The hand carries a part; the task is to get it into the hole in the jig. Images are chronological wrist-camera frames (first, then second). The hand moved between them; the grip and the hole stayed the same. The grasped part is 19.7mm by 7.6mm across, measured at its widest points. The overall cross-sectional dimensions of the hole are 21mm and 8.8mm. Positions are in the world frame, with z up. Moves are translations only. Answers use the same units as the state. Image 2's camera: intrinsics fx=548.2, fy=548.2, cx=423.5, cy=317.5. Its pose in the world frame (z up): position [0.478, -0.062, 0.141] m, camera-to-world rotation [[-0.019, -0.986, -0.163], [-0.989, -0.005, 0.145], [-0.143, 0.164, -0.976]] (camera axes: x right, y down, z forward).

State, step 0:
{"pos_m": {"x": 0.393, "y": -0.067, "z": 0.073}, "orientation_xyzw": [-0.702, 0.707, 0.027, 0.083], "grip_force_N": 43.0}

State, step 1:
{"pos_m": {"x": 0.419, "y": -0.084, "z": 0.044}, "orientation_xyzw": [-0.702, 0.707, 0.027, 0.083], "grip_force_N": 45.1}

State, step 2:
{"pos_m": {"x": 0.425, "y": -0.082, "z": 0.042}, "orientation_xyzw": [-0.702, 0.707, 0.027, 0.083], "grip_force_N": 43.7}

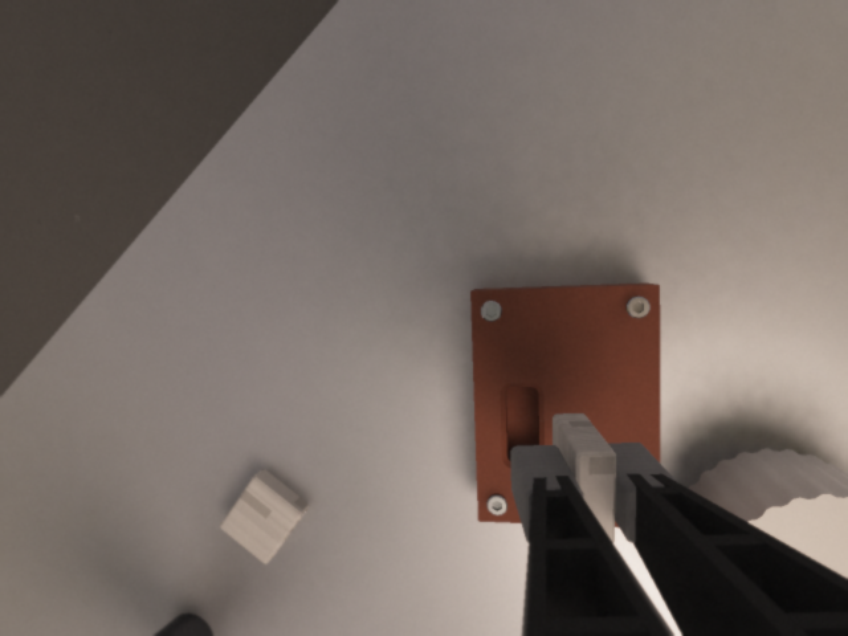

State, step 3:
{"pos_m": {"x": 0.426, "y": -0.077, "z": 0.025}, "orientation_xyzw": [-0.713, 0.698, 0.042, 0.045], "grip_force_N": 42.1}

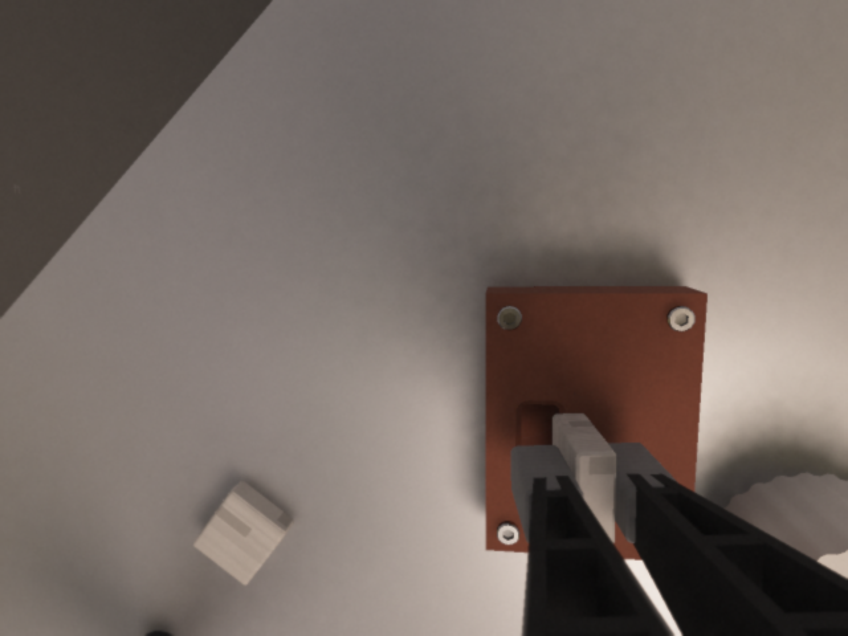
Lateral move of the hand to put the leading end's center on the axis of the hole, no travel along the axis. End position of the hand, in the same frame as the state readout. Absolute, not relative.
{"x": 0.426, "y": -0.071, "z": 0.025}
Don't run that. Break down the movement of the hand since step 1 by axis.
{"x": 0.007, "y": 0.007, "z": -0.019}
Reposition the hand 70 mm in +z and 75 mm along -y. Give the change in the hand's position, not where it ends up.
{"x": 0.000, "y": -0.075, "z": 0.070}
